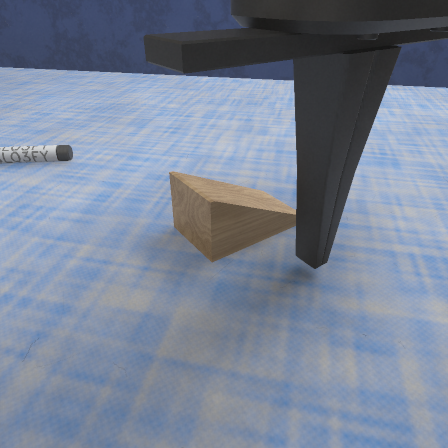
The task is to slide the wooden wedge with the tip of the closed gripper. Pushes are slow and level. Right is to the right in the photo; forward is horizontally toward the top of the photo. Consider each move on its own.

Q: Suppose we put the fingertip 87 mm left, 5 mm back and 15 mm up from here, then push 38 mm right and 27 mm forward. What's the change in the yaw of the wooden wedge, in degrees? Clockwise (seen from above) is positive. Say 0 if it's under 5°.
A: 0

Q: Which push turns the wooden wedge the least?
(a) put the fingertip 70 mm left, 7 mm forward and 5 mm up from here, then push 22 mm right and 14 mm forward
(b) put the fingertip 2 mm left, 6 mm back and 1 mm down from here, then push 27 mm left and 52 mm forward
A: (a)

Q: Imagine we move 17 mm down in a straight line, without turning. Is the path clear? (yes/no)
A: no

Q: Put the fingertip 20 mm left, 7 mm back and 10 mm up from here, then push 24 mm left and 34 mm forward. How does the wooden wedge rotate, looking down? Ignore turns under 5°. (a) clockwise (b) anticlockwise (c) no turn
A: a

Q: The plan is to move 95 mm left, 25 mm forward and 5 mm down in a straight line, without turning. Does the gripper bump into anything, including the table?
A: Yes.
